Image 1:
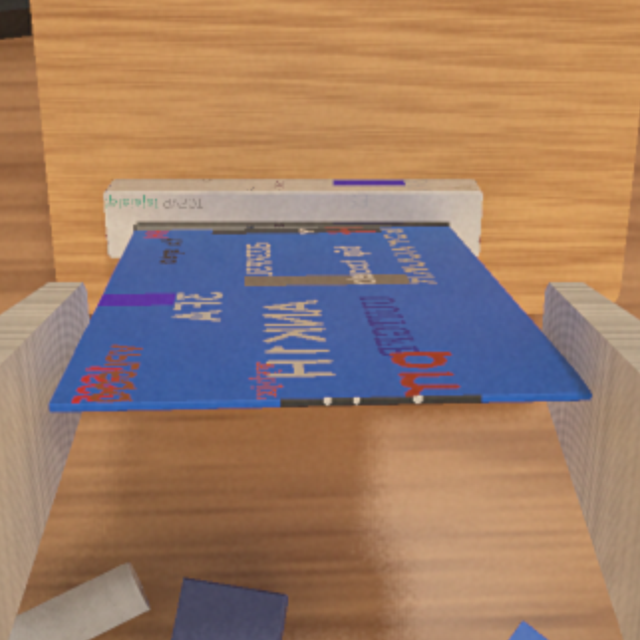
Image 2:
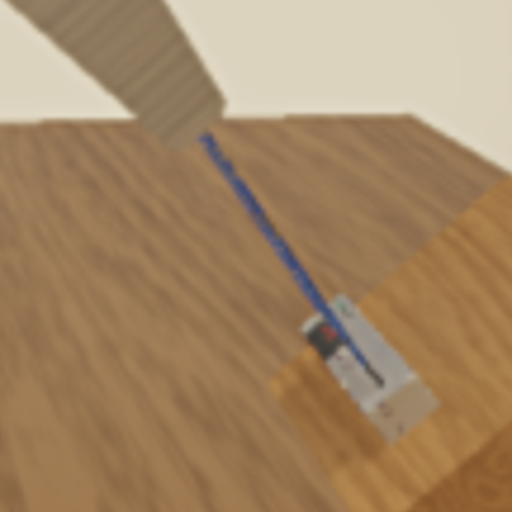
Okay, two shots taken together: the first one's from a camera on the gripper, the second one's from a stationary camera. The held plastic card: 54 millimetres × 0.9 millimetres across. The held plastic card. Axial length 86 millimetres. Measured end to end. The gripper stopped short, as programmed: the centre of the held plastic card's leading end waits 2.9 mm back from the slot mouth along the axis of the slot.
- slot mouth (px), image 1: (293, 225)
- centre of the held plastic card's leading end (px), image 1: (293, 230)
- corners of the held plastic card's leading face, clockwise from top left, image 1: (142, 230), (441, 226), (441, 231), (142, 235)
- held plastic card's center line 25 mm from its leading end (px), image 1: (299, 263)
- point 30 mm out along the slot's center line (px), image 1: (289, 282)
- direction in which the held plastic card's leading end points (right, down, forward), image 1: [-0.06, -0.30, 0.95]
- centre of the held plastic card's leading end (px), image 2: (343, 339)
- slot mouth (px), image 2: (352, 349)
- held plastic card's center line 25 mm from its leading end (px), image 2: (276, 242)
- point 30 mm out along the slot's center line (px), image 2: (259, 239)
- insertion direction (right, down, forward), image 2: [0.63, 0.66, 0.41]
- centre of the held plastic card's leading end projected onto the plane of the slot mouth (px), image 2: (352, 349)
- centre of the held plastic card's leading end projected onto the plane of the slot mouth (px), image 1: (293, 226)

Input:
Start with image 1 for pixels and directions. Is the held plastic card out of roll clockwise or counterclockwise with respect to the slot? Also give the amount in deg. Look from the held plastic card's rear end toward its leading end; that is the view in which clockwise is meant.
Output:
0°

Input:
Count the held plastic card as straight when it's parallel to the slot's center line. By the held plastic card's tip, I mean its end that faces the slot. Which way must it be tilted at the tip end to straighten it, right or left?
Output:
right

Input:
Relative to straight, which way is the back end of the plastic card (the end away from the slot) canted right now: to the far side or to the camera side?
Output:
Camera side

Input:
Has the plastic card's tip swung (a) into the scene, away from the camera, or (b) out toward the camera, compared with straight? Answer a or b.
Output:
a

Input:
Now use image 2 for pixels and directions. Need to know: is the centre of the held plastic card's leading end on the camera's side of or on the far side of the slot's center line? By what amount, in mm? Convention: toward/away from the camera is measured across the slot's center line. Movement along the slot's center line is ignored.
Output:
0.0 mm
